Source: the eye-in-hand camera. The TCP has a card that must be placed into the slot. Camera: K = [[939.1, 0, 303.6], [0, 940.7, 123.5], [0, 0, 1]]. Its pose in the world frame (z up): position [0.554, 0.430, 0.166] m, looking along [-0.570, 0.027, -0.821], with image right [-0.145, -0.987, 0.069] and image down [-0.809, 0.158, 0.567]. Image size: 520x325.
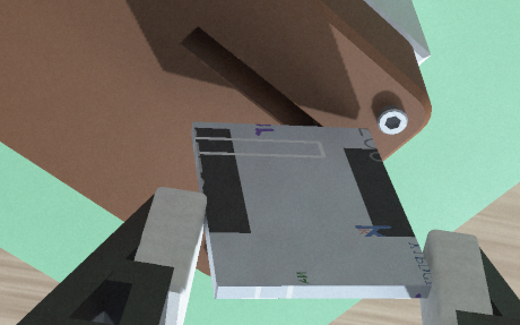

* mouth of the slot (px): (260, 92)
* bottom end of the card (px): (281, 131)
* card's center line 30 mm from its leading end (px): (324, 279)
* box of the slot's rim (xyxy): [180, 27, 335, 151]
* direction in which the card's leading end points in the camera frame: [-0.18, -0.53, 0.83]
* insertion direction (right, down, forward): [-0.07, -0.57, 0.82]
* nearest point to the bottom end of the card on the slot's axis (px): (261, 102)
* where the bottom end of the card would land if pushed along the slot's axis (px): (280, 121)
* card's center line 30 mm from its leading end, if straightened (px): (294, 290)
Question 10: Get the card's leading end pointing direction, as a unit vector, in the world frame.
[-0.02, 0.11, -0.99]
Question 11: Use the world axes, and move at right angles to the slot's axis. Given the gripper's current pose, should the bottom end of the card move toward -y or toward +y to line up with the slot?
+y
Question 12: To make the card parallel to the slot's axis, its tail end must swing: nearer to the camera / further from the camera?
further
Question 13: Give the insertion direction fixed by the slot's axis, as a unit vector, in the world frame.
[0.00, 0.00, -1.00]
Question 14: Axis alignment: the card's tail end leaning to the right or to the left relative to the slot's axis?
right
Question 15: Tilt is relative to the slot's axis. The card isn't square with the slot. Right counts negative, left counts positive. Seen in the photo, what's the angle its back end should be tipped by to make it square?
6.3°
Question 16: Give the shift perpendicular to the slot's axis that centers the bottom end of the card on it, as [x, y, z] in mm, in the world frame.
[5.1, 1.8, 0.0]
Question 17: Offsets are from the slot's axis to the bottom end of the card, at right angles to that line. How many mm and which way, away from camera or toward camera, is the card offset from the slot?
4.9 mm away from the camera.
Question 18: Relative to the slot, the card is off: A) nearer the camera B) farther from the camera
B
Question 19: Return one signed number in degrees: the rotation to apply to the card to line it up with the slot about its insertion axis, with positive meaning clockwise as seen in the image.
35.8
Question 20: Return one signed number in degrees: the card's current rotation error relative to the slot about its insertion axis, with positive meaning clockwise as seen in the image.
-35.8
